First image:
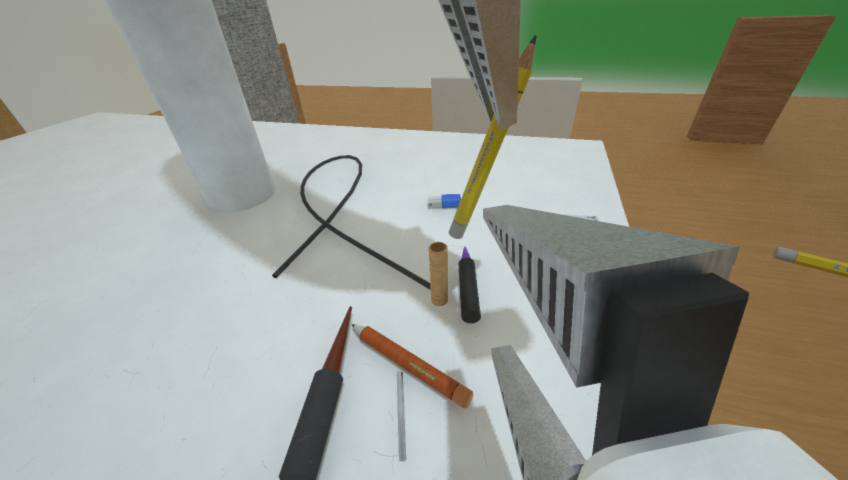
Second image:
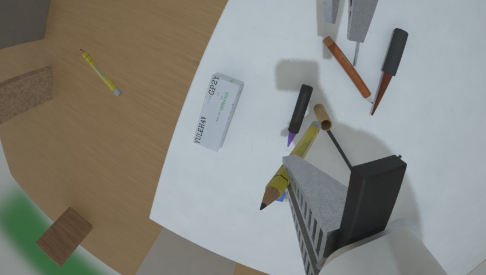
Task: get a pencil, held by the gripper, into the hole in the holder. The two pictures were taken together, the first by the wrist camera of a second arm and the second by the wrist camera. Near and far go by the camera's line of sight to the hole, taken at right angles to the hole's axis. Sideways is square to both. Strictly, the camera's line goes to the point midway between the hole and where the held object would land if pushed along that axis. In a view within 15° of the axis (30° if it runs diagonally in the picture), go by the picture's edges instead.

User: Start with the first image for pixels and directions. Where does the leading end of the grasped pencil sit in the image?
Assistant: (455, 235)
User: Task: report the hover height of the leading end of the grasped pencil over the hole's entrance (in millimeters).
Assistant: 9.5 mm
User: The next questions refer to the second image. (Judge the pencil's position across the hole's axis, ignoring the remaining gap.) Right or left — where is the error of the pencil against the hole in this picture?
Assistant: Left
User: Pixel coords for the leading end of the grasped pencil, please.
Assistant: (316, 125)
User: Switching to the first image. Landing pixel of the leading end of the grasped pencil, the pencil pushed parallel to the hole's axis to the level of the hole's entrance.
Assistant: (455, 246)
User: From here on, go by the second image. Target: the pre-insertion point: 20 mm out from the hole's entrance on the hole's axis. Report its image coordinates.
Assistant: (329, 133)
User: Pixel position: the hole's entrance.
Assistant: (325, 125)
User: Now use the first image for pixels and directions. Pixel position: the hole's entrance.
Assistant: (438, 247)
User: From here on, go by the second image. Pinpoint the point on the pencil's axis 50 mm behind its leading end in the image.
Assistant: (301, 149)
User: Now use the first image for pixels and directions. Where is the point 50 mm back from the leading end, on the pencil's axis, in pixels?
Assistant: (483, 165)
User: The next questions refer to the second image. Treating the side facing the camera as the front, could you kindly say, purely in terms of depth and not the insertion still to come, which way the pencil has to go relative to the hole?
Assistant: Toward the back
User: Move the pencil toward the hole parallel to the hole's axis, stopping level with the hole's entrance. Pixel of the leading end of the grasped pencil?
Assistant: (315, 121)
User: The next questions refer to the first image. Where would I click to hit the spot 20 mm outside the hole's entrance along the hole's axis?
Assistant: (437, 222)
